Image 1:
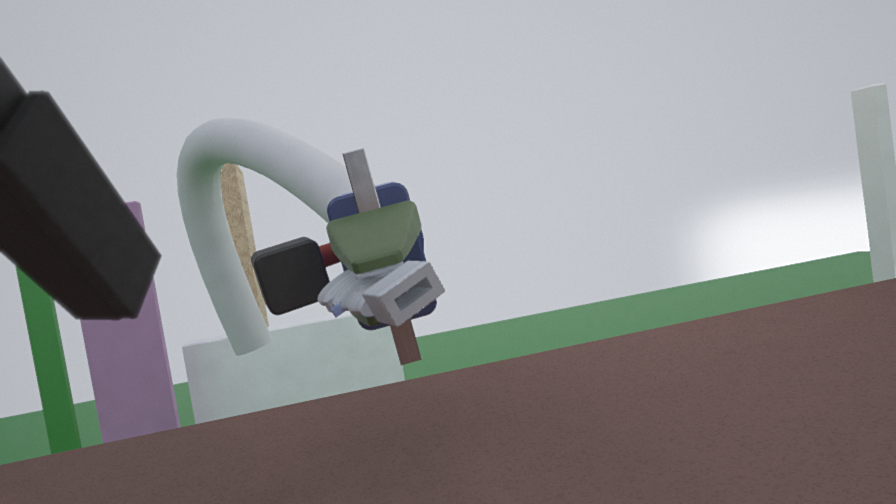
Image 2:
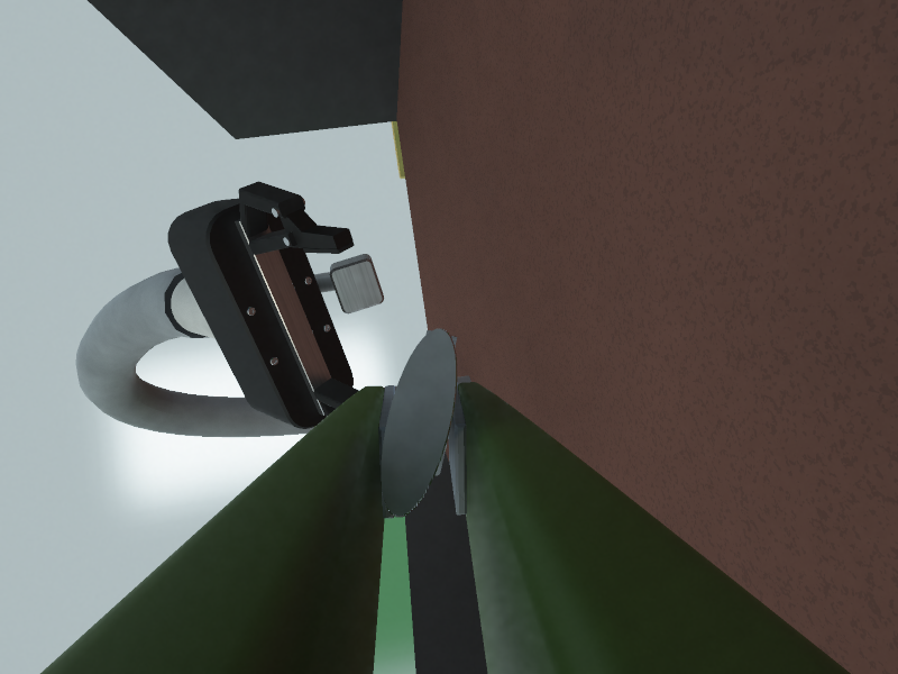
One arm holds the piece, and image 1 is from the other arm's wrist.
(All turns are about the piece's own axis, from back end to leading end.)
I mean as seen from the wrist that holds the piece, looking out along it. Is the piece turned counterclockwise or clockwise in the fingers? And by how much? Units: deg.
16 degrees clockwise

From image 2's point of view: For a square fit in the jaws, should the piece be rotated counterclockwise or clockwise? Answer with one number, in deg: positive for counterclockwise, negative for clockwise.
16
